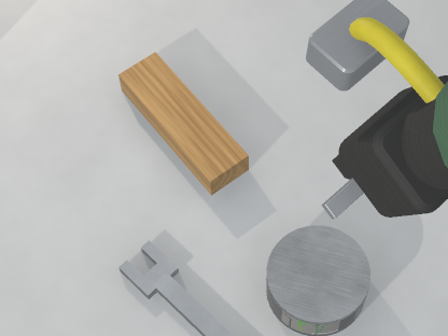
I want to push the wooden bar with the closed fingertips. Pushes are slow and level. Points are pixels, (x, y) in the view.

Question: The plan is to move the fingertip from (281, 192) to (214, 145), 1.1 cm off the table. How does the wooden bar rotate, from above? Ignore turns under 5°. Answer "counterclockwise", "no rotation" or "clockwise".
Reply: no rotation
